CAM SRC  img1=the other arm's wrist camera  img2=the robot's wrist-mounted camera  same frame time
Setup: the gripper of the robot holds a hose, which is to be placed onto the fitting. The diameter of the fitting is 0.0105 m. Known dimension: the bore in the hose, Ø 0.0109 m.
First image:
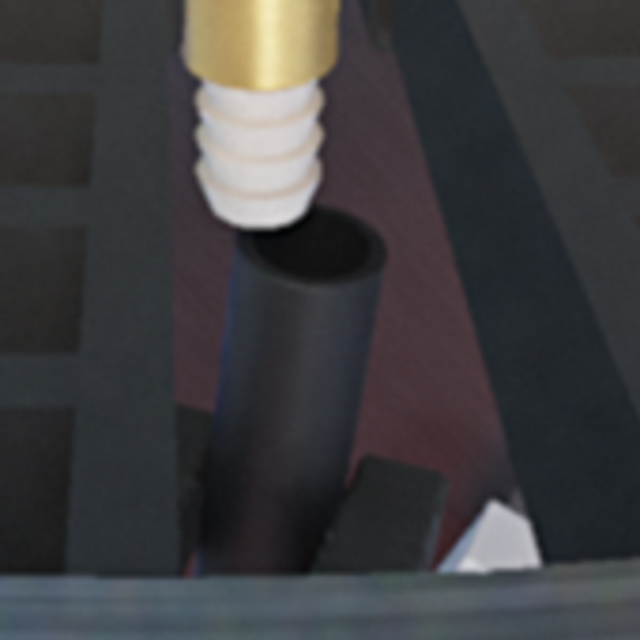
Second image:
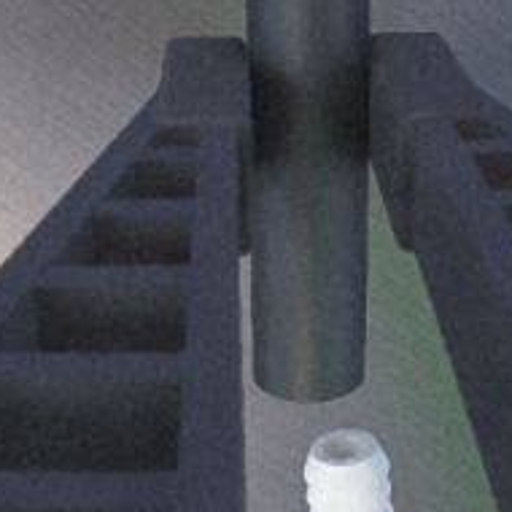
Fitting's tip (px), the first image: (258, 200)
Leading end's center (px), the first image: (311, 243)
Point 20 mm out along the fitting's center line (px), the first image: (256, 385)
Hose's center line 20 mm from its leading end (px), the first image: (286, 412)
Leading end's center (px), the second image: (308, 376)
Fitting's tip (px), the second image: (344, 447)
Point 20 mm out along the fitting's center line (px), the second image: (329, 301)
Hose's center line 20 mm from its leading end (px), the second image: (308, 226)
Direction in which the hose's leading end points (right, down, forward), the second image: [0.02, 0.97, 0.24]
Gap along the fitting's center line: 7.3 mm
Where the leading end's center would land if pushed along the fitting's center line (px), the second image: (314, 426)
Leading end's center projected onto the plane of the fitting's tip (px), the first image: (313, 173)

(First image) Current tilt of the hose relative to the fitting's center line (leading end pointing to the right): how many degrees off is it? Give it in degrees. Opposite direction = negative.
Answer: 5.5

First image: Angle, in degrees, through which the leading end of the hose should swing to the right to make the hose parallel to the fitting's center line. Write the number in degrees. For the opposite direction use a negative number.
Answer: -5.5

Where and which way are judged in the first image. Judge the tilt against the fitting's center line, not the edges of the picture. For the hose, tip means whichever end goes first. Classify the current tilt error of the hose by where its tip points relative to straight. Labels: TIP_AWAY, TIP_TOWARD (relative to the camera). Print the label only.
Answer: TIP_TOWARD

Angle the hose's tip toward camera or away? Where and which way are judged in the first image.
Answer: away

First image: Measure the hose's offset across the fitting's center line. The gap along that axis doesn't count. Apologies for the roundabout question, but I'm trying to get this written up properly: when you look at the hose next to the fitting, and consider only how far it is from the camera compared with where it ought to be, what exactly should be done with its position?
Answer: Move it closer to the camera

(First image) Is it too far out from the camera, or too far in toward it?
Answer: Too far out from the camera, 4.7 mm.

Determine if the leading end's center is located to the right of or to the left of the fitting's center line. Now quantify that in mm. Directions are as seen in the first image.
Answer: 4.7 mm right

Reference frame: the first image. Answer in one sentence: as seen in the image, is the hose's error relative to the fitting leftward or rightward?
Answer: Its error is rightward.

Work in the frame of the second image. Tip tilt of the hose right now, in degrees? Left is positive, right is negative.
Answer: +5.7°
